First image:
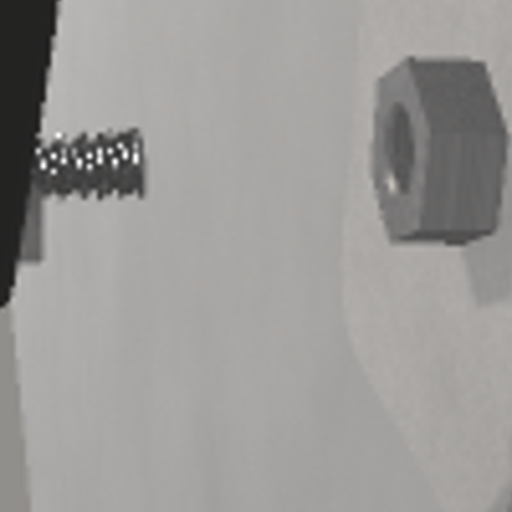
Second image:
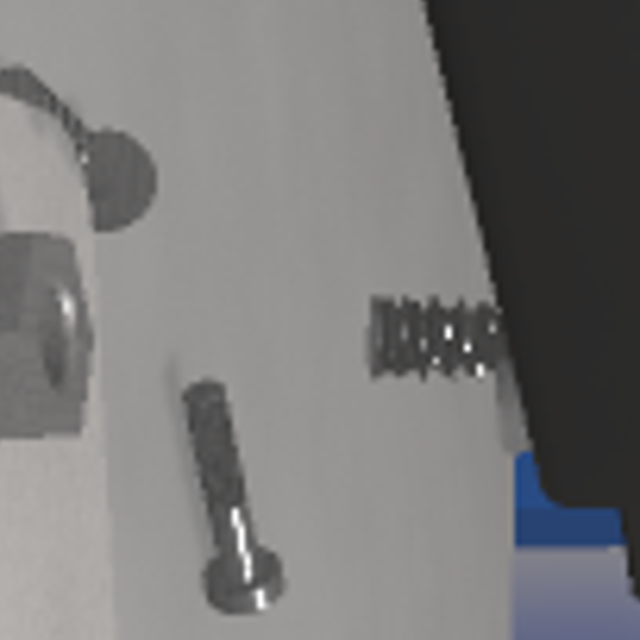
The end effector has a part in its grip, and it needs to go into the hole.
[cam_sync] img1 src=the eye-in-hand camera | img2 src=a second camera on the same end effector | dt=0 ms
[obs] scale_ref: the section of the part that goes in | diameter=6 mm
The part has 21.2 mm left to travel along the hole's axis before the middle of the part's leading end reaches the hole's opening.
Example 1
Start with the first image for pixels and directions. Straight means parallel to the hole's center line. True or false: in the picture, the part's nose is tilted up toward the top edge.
True
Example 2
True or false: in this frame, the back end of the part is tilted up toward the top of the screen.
False
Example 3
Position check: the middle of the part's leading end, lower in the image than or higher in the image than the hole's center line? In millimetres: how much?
lower, 1.2 mm
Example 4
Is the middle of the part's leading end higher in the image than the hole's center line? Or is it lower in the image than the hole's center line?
lower
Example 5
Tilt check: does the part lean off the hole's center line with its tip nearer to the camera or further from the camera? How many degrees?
nearer, 6°
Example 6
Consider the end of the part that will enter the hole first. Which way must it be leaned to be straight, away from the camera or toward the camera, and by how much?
Away from the camera, 6°
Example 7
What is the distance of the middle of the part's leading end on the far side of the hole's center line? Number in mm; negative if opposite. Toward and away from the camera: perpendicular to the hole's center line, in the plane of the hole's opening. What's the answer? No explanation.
1.9
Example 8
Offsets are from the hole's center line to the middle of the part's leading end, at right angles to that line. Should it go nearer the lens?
Yes
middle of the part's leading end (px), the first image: (142, 162)
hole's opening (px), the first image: (398, 151)
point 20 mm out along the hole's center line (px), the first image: (161, 147)
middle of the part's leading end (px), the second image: (371, 336)
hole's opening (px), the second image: (58, 335)
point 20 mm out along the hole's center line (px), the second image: (347, 315)
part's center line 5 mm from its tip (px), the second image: (446, 338)
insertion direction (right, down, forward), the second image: [-0.99, 0.01, 0.14]
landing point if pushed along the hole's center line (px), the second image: (67, 356)
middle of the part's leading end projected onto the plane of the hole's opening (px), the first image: (391, 166)
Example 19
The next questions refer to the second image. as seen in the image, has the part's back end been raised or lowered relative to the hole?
it's been lowered.
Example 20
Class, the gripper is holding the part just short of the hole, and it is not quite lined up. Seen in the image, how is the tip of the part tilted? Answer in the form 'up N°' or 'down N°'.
up 4°
